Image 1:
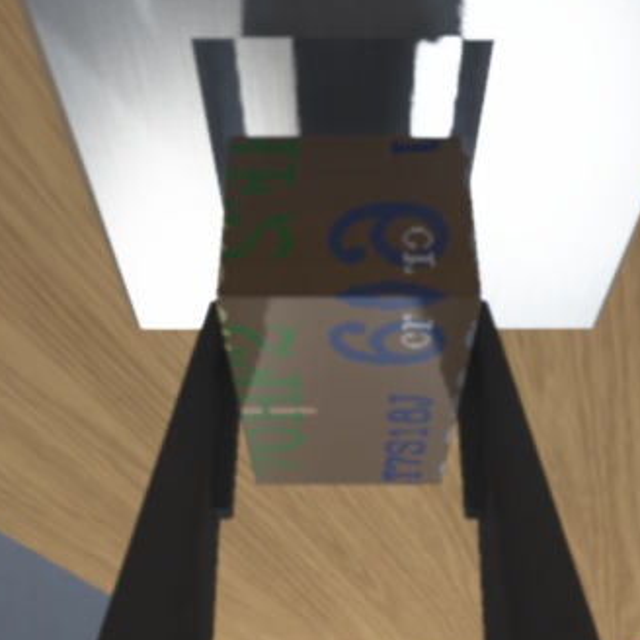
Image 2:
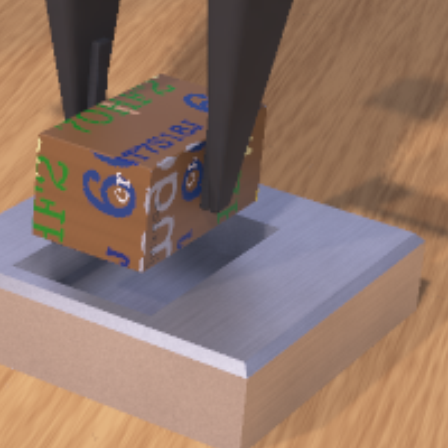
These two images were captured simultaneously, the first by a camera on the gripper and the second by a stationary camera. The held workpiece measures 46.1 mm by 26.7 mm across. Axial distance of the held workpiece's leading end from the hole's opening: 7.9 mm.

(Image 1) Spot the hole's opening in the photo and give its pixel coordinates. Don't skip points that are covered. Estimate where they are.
x=344, y=201
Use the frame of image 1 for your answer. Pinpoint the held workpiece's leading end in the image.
x=348, y=261
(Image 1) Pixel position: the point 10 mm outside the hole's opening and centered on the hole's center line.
x=344, y=259
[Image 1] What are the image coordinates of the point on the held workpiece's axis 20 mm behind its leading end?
x=348, y=390
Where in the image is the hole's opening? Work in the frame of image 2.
x=150, y=246
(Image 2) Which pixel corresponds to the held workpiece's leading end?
x=147, y=217
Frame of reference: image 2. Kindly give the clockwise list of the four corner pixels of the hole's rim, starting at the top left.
x=11, y=265, x=150, y=185, x=280, y=228, x=150, y=315
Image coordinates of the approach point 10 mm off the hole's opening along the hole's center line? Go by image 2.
x=154, y=203
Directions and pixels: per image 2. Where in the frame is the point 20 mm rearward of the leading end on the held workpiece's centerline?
x=155, y=129
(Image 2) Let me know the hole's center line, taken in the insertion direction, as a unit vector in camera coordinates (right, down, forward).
[-0.08, 0.94, 0.33]
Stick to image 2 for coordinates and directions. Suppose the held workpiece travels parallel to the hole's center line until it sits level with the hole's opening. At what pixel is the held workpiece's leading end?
x=144, y=252
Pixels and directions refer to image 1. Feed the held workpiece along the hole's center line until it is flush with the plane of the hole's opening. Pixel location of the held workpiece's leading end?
x=348, y=216
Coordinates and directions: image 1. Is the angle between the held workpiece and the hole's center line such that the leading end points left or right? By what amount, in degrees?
0.0 degrees
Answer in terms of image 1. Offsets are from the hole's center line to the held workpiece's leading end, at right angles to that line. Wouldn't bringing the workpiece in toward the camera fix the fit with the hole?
Yes
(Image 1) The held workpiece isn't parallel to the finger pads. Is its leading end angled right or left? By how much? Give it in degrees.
0.0 degrees
